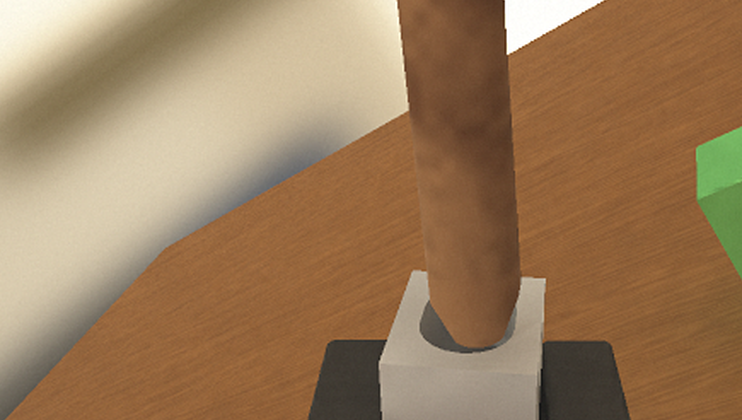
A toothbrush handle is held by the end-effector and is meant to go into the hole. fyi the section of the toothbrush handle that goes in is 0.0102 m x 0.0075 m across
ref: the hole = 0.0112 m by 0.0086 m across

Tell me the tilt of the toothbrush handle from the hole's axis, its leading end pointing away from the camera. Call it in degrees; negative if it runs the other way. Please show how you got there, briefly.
If it were straight, the toothbrush handle would be seen about 57° from end-on
It's seen about 60° from end-on
Its back end leans 60 - 57 = 3° further from the camera, so its leading end points nearer to the camera
So: -3
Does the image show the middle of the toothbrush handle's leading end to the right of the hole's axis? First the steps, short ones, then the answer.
Leading end at (479, 329), hole at (468, 317)
Gap along the axis ≈ 0.4 mm
Pushed straight in, it lands at (479, 333)
Its miss has a component of 10.9 px to the right
Scale that way ≈ 11.17 px/mm
Offset = 10.9 / 11.17 = 1.0 mm
So: Yes
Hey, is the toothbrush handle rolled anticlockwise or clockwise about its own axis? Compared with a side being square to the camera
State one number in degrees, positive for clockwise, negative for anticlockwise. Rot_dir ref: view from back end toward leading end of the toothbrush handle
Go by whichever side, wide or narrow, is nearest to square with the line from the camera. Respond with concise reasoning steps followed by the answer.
Across its leading end, its midline runs from (454, 329) to (505, 329)
Square to the camera, that would run from (454, 331) to (505, 327)
So it's rolled about 9° clockwise
So: 9
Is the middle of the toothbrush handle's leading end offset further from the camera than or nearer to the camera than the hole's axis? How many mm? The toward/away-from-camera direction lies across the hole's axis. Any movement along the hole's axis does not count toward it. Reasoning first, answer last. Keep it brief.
Leading end at (479, 329), hole at (468, 317)
Gap along the axis ≈ 0.4 mm
Pushed straight in, it lands at (479, 333)
Its miss has a component of 15.8 px nearer to the camera
Scale that way ≈ 6.14 px/mm
Offset = 15.8 / 6.14 = 2.6 mm
So: 2.6 mm nearer
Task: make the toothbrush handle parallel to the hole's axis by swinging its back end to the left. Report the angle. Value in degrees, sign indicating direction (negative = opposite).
-5
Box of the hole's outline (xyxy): [419, 286, 516, 353]
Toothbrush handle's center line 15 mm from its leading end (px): (466, 167)
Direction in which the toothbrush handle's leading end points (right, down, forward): [0.08, 0.91, 0.42]
